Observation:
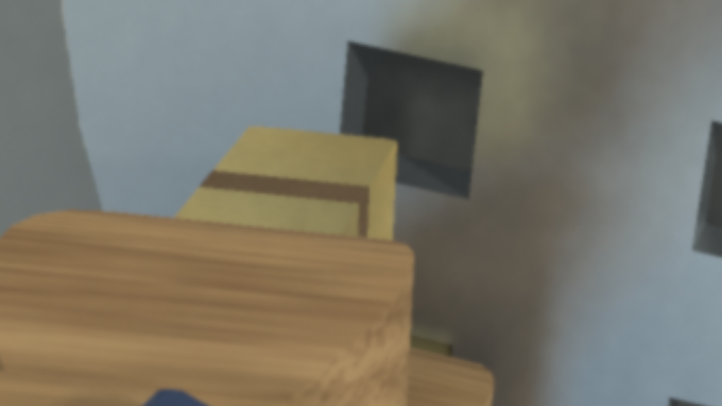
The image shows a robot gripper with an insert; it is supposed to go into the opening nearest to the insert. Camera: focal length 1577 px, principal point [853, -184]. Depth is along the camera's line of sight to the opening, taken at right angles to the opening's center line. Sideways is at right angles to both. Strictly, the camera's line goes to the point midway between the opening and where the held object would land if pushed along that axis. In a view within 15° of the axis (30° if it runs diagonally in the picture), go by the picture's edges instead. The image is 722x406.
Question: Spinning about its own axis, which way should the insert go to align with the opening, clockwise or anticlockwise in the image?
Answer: It should go clockwise.
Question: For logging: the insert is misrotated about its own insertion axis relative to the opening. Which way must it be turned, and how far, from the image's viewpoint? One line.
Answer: clockwise 3 degrees
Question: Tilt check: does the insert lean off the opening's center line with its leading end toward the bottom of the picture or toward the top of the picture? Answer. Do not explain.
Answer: Up
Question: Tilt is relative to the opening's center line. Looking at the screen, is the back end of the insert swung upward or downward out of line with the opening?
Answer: downward
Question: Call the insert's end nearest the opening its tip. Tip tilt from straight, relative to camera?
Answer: 5° away from the camera.
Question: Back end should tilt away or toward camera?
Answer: away
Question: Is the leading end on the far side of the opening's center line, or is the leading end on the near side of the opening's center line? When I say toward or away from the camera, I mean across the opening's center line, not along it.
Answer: Far side
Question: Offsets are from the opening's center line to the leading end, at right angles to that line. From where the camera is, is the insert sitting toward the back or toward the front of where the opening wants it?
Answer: back
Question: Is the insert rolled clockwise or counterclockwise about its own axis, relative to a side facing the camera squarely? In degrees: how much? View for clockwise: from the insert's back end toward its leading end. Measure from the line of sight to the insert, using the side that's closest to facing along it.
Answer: Counterclockwise, 28°
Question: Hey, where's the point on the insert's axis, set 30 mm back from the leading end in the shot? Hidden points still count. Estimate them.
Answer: [210, 366]
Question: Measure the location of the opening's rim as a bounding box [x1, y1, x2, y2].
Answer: [336, 40, 483, 199]
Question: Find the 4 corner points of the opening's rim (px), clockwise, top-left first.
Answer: [347, 40], [483, 70], [468, 199], [336, 169]
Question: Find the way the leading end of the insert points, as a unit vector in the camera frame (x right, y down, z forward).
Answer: [0.00, -0.26, 0.97]
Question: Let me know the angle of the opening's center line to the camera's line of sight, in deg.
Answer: 34°
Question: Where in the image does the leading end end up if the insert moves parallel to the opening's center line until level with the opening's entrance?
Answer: [379, 136]
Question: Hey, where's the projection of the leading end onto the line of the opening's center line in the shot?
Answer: [366, 161]
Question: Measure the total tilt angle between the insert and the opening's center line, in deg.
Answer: 9°
